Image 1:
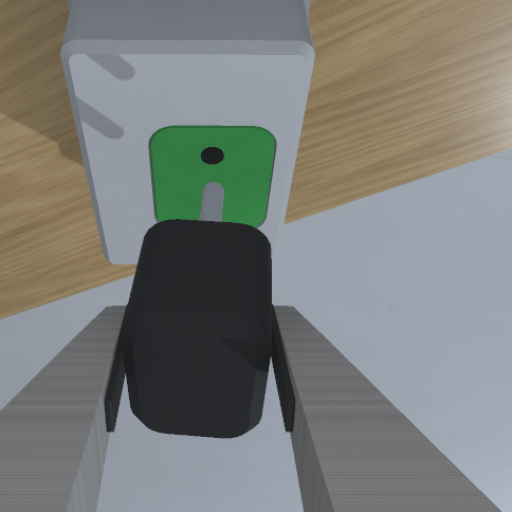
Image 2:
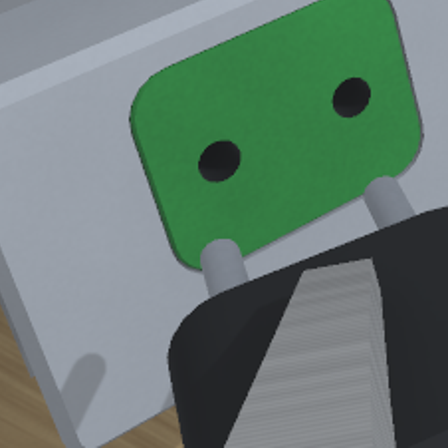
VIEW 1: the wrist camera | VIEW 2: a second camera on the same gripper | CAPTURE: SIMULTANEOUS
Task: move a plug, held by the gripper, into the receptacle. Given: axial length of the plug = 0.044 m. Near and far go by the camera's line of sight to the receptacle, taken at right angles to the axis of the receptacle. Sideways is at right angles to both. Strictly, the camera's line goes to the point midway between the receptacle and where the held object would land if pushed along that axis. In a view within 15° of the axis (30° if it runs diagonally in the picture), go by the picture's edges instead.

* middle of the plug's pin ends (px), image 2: (301, 220)
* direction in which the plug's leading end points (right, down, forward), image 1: [0.09, -0.69, 0.72]
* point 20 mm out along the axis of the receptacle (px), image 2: (356, 199)
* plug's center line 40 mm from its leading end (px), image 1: (196, 371)

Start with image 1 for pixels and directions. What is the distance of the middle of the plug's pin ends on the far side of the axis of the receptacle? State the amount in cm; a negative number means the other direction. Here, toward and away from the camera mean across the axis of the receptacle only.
-0.65

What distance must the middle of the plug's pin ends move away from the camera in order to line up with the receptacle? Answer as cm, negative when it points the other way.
0.65
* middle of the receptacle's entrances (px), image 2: (287, 128)

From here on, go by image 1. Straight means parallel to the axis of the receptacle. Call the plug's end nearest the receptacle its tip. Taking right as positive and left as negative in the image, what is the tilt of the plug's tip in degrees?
5°

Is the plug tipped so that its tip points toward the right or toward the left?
Its tip points toward the right.
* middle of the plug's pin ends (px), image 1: (212, 224)

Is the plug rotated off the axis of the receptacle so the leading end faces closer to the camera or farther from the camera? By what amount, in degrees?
farther, 11°
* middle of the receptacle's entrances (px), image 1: (211, 184)
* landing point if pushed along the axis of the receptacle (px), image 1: (211, 165)
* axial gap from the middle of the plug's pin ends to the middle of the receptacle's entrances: 1.87 cm
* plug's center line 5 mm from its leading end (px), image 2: (312, 249)
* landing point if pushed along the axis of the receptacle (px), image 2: (241, 151)
